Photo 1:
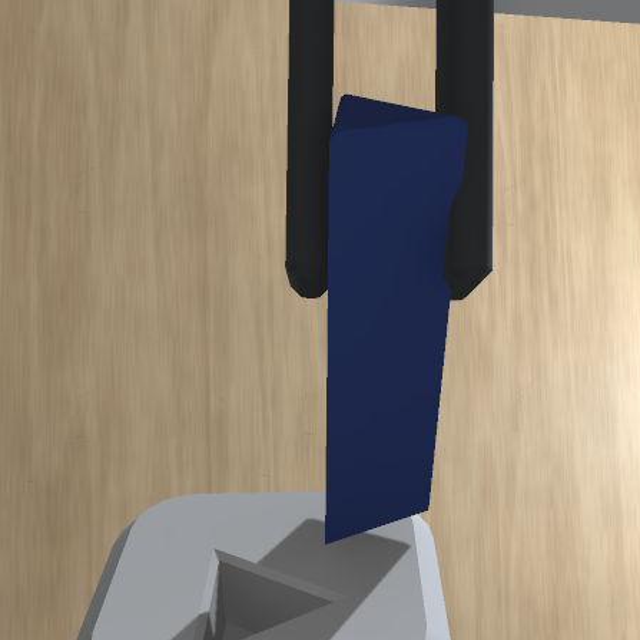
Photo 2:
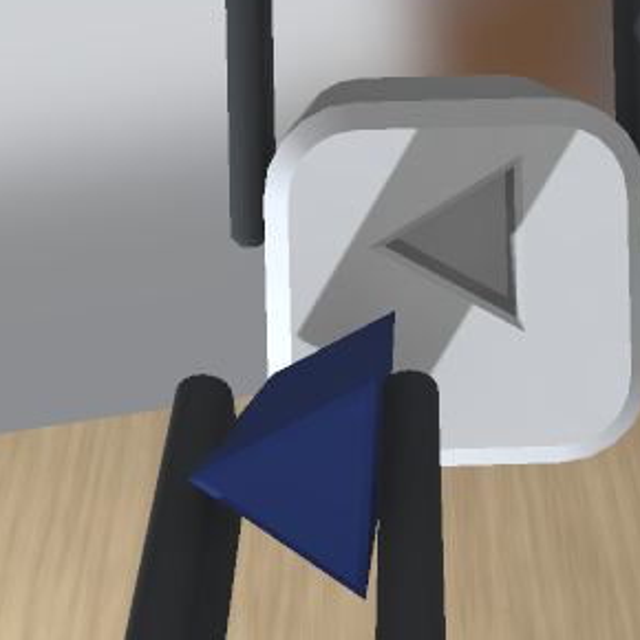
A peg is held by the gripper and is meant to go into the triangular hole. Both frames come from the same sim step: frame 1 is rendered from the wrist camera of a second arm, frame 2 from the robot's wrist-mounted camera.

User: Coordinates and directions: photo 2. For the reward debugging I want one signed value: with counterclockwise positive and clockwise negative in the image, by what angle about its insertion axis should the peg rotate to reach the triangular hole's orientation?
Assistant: 4°
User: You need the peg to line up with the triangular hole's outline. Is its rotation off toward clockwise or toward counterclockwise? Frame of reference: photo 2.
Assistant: It's off toward clockwise.
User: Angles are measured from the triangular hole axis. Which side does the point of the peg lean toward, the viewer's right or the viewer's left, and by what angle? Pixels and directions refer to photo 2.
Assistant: The viewer's right, 2°
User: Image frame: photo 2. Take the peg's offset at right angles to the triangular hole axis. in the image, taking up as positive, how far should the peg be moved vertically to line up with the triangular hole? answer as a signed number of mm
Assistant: +11 mm
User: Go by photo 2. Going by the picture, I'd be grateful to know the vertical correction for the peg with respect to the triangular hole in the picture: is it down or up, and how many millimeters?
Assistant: Up, 11 mm
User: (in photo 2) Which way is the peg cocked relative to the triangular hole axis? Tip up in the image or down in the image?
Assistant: down
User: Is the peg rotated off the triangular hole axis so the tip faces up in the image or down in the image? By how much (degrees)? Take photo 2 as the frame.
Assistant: down, 7 degrees
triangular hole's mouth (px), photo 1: [250, 598]
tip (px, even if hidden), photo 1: [362, 509]
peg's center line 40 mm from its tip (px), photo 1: [379, 128]
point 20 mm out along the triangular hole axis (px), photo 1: [234, 412]
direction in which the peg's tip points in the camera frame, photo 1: [-0.03, 0.83, 0.56]
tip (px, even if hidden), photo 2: [352, 377]
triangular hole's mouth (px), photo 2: [472, 244]
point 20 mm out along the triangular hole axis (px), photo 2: [492, 293]
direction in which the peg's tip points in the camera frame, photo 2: [0.02, 0.13, 0.99]
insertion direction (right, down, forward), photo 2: [-0.02, 0.00, 1.00]
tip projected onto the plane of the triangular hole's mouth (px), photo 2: [352, 370]
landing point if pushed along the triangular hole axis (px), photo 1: [362, 528]
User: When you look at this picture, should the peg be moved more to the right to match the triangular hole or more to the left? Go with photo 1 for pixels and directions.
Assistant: left
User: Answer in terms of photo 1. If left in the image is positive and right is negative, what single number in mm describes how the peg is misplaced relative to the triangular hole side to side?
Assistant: -12 mm
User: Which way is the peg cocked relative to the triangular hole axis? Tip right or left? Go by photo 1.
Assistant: left
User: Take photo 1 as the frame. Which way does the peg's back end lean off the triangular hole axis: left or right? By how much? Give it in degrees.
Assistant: right, 2 degrees
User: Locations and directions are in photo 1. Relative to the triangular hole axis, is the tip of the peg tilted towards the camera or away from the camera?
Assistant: away
